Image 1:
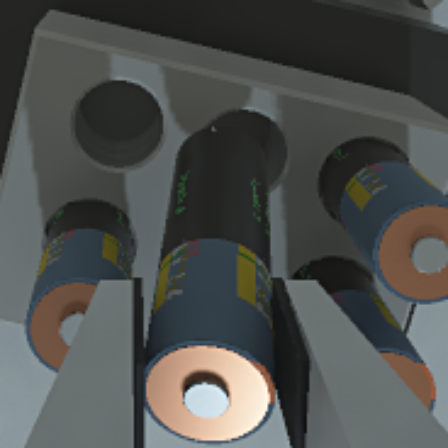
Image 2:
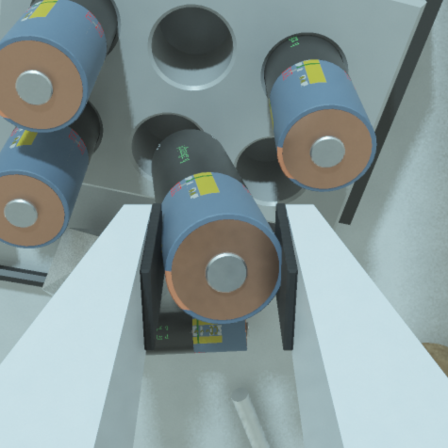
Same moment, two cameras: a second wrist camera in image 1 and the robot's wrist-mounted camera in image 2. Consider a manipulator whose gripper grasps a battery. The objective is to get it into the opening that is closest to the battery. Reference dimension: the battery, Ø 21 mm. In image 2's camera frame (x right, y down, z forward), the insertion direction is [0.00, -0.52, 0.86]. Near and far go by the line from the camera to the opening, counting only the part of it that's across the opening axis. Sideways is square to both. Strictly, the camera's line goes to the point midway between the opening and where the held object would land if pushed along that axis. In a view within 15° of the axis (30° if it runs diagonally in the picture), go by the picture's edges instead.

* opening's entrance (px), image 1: (243, 154)
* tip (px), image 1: (221, 166)
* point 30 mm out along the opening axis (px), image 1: (262, 194)
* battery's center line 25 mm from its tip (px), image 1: (217, 228)
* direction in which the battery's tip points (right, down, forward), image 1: [0.13, -0.38, 0.91]
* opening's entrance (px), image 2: (169, 150)
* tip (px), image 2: (189, 166)
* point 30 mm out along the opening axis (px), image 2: (161, 206)
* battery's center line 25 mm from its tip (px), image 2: (199, 194)
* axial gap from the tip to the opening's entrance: 9.9 mm
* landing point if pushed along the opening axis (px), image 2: (191, 150)
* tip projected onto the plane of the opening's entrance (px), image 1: (216, 154)

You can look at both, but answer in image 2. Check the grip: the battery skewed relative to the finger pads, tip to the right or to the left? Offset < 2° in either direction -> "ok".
left

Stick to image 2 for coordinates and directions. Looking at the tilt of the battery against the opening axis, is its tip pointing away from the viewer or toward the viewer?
away

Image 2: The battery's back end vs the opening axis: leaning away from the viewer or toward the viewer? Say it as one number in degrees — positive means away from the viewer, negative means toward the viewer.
-14.6

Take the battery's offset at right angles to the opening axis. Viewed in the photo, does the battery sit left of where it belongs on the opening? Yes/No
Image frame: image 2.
No

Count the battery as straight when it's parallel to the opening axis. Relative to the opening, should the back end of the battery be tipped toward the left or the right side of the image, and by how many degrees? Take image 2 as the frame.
Toward the left side, 5.7 degrees

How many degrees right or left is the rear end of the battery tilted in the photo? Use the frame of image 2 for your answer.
5.7° right.

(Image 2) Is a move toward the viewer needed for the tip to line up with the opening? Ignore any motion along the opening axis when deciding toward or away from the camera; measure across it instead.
no
